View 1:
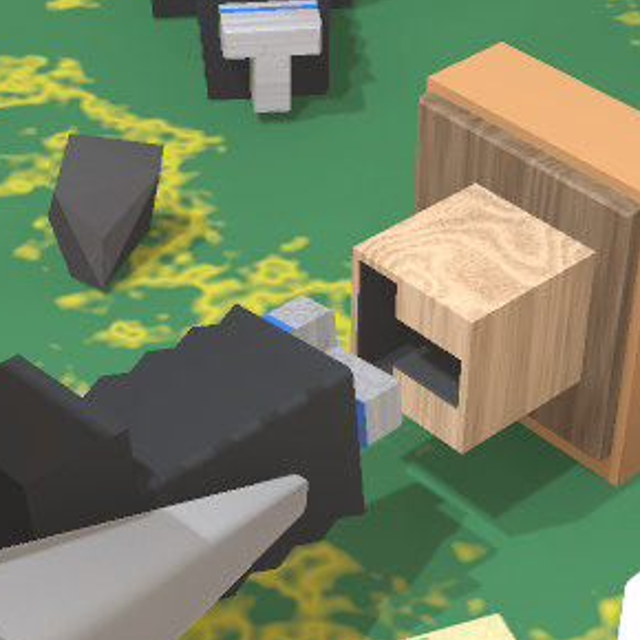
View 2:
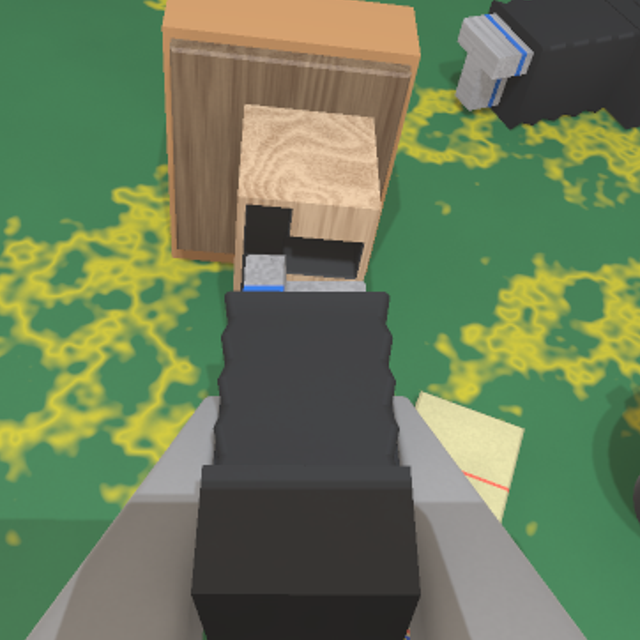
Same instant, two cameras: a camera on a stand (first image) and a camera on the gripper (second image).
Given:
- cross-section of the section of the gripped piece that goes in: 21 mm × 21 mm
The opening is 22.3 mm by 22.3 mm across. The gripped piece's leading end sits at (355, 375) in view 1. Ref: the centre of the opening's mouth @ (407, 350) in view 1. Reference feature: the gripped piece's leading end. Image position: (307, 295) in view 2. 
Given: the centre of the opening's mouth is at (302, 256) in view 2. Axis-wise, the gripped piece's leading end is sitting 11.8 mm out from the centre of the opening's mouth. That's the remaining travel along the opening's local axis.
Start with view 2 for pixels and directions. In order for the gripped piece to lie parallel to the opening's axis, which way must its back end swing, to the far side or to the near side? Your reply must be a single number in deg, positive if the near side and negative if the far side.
1
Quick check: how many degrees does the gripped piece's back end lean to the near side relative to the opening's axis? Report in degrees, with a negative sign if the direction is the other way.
-1
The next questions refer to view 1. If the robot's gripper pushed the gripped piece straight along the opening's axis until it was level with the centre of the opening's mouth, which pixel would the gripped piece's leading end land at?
(411, 343)
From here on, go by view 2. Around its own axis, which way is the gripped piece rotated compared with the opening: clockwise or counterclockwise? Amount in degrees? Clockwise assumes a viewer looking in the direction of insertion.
6 deg counterclockwise
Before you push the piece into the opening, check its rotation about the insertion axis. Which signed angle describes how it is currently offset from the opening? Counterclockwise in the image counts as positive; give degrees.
+6°
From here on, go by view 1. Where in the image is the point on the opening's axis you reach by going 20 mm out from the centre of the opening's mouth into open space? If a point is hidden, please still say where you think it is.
(312, 404)
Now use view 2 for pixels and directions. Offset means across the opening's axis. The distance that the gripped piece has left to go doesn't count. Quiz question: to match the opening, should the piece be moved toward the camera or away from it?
Away from it
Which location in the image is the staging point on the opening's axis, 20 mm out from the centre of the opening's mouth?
(301, 335)
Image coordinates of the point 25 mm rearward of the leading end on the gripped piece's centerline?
(306, 407)
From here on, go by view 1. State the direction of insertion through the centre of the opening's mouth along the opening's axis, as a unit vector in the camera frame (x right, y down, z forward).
[0.76, -0.41, 0.50]
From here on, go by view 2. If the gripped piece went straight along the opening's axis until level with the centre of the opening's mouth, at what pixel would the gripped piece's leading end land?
(306, 249)
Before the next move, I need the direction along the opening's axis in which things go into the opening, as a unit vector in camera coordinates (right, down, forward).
[0.00, -0.84, 0.54]
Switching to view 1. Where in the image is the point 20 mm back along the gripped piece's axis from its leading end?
(256, 433)
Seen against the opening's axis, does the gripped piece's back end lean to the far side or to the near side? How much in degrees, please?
1 deg to the far side
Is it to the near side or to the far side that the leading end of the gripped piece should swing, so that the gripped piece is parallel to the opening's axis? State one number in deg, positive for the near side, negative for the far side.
-1
